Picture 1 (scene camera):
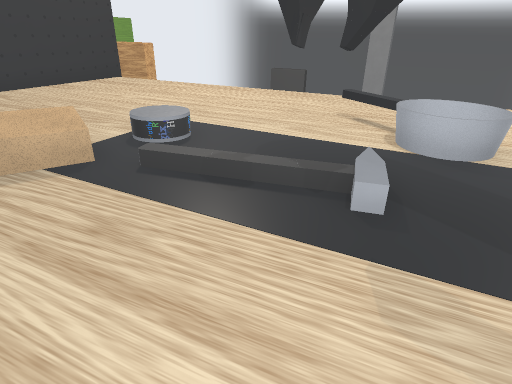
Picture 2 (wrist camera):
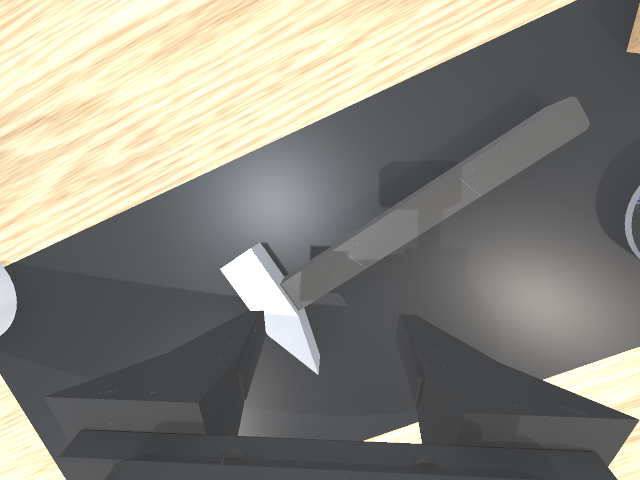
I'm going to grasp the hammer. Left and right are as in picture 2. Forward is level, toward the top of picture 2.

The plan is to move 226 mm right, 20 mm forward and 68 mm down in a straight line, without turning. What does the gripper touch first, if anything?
Nothing
